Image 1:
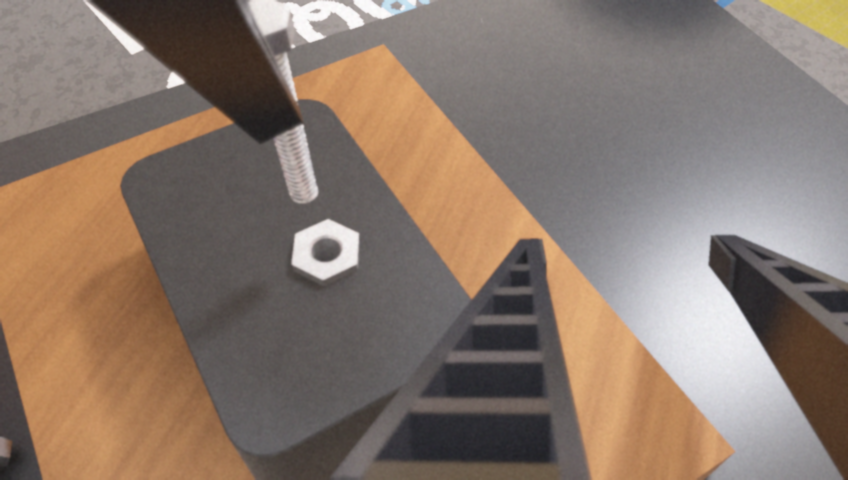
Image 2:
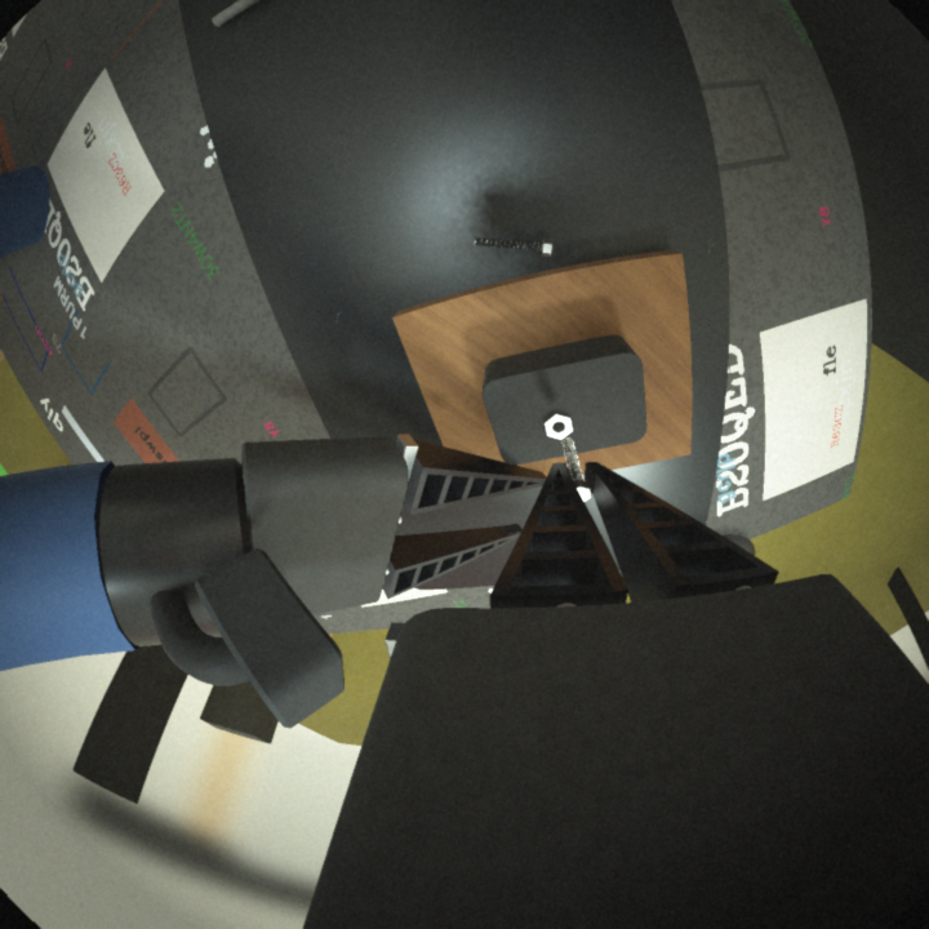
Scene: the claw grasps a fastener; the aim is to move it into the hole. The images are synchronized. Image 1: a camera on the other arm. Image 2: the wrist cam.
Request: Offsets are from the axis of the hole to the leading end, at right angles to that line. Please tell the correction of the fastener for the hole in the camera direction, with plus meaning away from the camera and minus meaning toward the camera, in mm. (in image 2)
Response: +1.2 mm

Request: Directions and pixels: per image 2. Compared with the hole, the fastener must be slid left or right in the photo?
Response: Left
